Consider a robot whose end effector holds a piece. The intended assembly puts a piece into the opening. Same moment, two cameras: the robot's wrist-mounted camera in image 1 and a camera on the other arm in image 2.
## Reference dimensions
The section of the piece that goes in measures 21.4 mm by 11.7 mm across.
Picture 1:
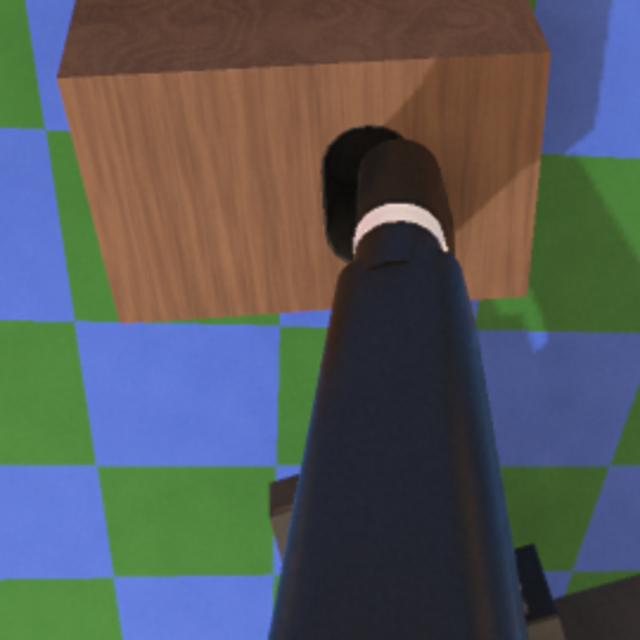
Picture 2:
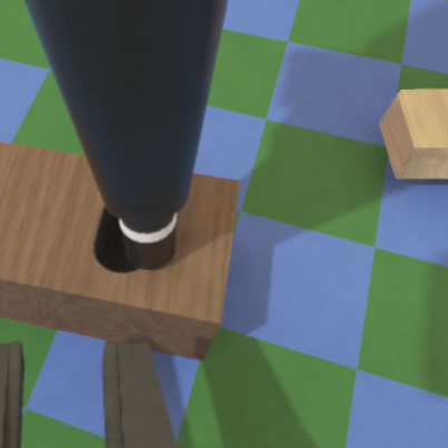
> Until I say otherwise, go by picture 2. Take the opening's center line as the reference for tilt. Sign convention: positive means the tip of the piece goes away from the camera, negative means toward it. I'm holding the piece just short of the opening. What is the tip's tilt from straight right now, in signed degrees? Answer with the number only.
4
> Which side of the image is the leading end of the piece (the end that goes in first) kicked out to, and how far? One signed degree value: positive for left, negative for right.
-6°
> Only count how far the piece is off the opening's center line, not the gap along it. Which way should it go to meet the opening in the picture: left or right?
Left
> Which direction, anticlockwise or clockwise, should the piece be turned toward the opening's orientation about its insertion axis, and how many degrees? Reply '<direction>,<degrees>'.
clockwise,13
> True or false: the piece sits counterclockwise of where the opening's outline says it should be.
True.
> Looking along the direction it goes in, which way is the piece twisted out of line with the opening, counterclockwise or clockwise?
It's twisted 13° counterclockwise out of line.
